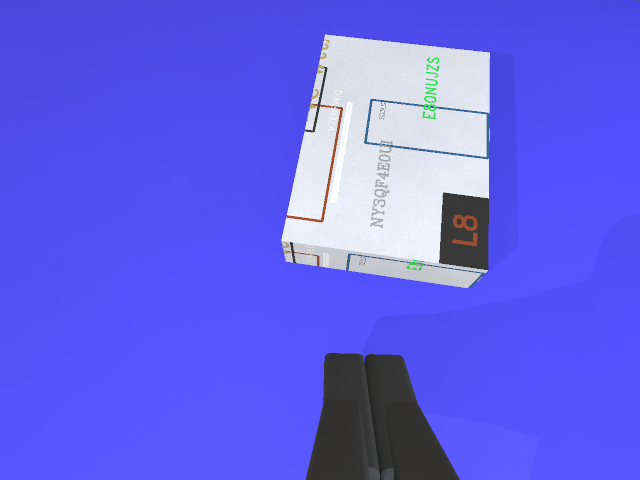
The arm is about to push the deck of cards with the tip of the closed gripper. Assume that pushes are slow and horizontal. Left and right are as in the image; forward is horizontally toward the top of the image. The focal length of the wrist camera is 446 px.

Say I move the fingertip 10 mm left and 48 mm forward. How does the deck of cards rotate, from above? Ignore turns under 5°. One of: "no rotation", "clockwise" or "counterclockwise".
clockwise
